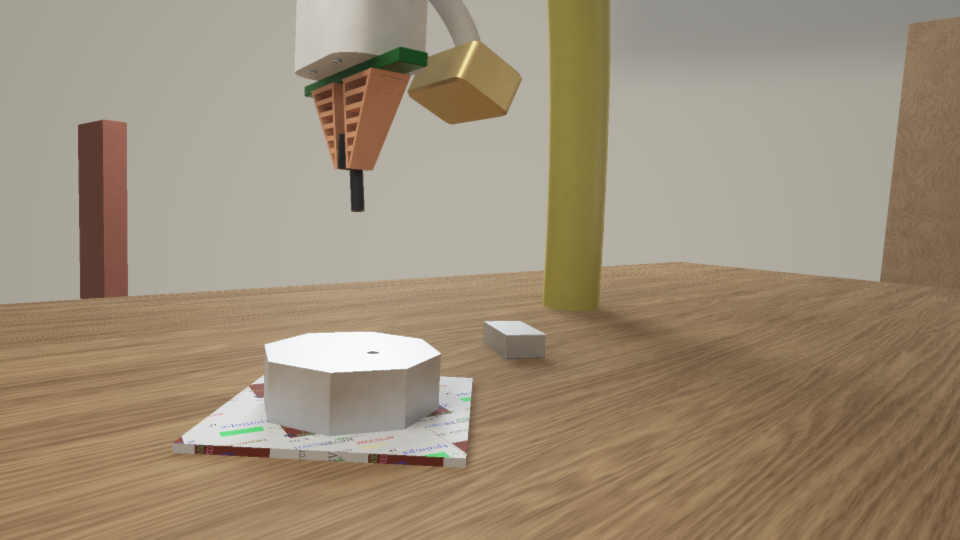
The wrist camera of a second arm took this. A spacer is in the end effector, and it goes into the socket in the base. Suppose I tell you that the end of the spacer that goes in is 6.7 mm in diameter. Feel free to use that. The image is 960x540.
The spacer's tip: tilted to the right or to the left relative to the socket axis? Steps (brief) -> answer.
Tip at (357, 211)
20 mm back along its center line: (356, 171)
If it were straight, that would be at (359, 170)
The difference has a component of 2.8 px to the left
At about 2.04 px/mm, that's 2.8 / 2.04 = 1.4 mm
Its top leans asin(1.4 / 20) = 4° that way, so its tip points to the right
Answer: right
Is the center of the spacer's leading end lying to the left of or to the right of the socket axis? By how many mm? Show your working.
Tip at (357, 211), socket at (372, 352)
Gap along the axis ≈ 73.5 mm
Pushed straight in, it lands at (353, 354)
Its miss has a component of 19.3 px to the left
Scale that way ≈ 1.96 px/mm
Offset = 19.3 / 1.96 = 9.8 mm
Answer: left, 9.8 mm
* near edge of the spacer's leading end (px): (357, 210)
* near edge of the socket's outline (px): (373, 354)
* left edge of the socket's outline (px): (366, 352)
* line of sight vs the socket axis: 76°
